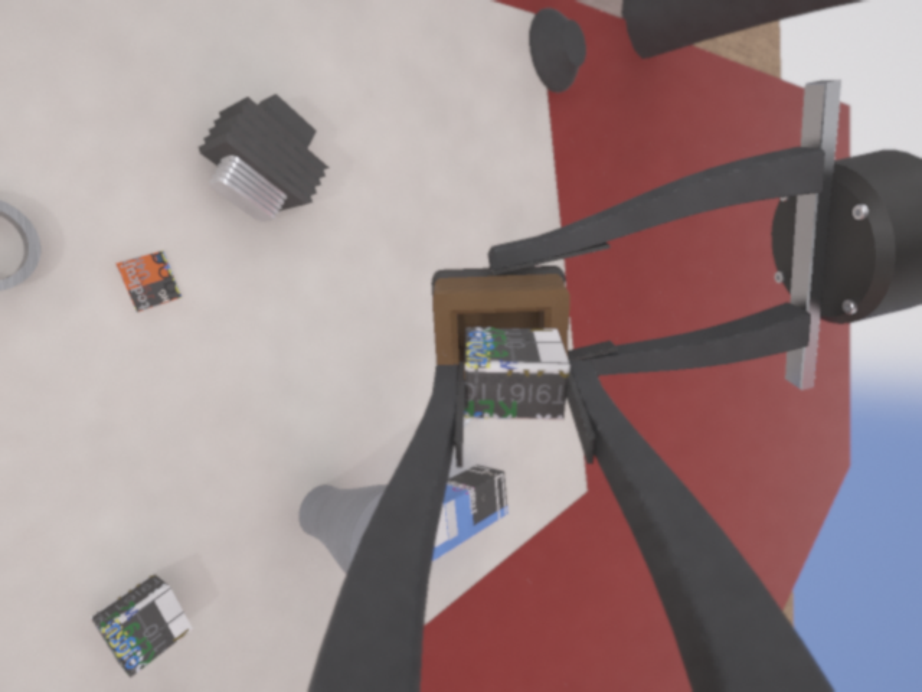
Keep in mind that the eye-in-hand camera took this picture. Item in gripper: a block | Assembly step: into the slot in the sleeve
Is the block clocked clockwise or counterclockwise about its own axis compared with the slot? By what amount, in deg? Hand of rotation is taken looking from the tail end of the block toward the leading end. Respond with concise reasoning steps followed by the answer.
Across its leading end, its midline runs from (468, 351) to (551, 353)
Matched to the slot, that would run from (468, 353) to (551, 351)
So it's rolled about 3° clockwise
=> clockwise, 3°
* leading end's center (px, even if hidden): (510, 352)
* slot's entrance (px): (501, 339)
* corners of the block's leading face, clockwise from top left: (469, 329), (553, 331), (549, 374), (468, 373)
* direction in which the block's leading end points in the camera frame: [0.02, -0.41, 0.91]
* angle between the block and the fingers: 0°
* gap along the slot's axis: 10.7 mm
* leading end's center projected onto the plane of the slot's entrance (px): (508, 338)
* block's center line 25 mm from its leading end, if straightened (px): (515, 391)
